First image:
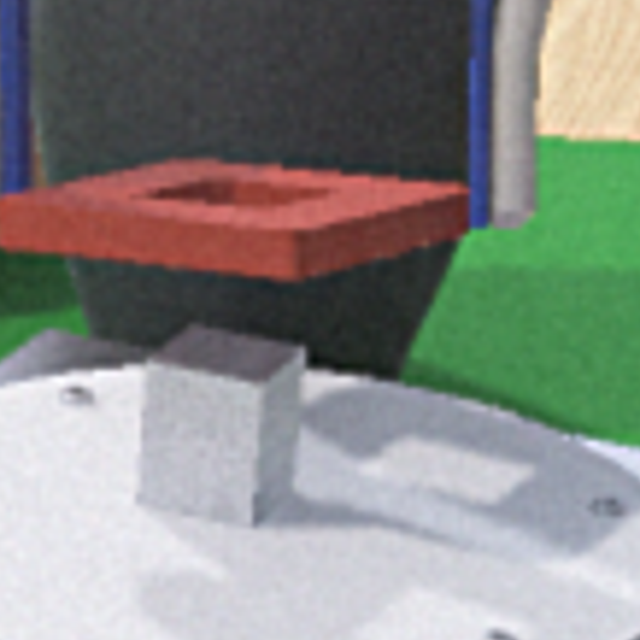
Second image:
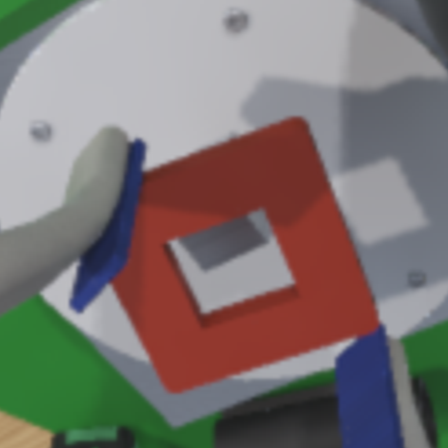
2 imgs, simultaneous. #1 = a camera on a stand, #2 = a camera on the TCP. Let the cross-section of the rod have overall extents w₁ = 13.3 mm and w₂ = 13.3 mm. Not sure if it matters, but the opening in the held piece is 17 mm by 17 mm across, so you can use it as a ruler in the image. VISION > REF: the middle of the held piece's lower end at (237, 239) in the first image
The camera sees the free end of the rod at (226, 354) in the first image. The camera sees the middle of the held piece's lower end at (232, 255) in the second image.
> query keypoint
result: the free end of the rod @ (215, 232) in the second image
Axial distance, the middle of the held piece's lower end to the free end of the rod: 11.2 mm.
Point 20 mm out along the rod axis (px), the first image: (240, 179)
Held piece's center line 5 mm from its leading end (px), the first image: (237, 194)
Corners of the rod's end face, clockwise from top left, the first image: (145, 361), (192, 324), (306, 348), (262, 385)
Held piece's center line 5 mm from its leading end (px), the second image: (231, 271)
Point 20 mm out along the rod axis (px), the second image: (206, 311)
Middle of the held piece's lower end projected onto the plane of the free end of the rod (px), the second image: (236, 212)
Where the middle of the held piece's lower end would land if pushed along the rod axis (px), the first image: (230, 336)
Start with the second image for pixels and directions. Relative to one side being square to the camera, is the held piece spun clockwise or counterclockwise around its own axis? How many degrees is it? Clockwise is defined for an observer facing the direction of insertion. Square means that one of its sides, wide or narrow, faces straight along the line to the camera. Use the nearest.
Counterclockwise, 23 degrees
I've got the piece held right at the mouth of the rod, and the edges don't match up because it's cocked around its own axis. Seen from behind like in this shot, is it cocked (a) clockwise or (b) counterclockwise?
a
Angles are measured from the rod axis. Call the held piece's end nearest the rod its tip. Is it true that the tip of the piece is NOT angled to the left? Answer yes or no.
no
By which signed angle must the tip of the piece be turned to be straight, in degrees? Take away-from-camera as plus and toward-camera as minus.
-10°
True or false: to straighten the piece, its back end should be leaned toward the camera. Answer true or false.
false
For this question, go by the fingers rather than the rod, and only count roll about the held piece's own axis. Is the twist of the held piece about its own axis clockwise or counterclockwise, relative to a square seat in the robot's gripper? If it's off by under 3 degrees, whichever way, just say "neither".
Clockwise
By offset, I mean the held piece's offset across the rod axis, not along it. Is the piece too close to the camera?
Yes.
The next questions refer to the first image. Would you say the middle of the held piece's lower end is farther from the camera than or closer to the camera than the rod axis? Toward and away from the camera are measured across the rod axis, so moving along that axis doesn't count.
Farther
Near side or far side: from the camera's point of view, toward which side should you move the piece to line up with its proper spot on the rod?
Near side
